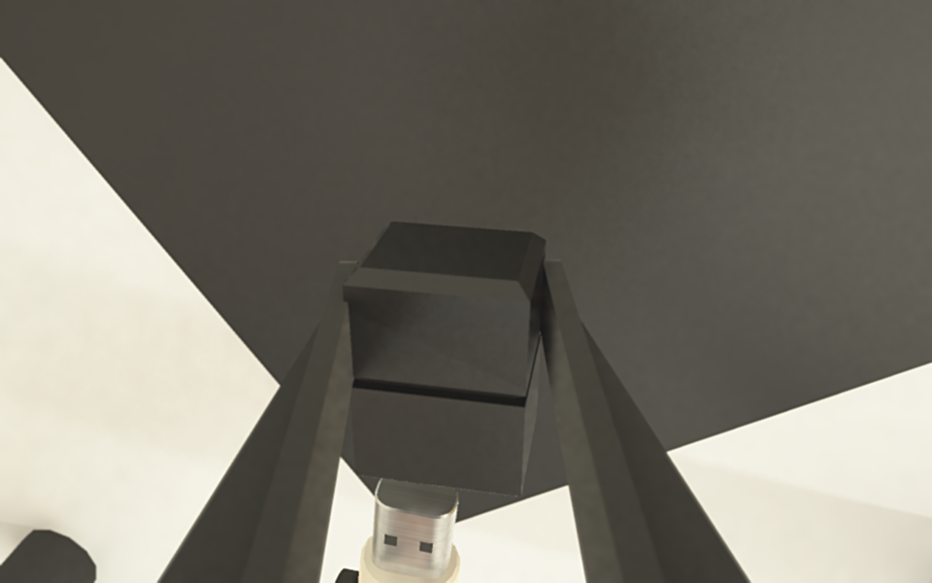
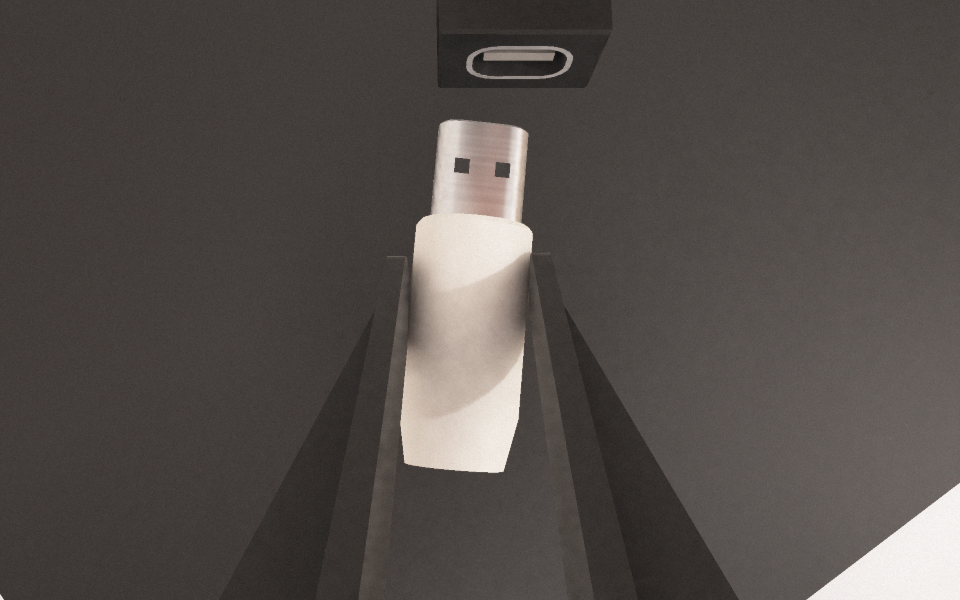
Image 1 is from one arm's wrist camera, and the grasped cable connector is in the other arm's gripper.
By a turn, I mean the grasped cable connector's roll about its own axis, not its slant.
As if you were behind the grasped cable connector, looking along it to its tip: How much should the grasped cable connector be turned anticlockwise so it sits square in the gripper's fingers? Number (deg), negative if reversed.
+5

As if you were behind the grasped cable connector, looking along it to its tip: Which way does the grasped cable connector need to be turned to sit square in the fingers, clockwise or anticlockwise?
anticlockwise
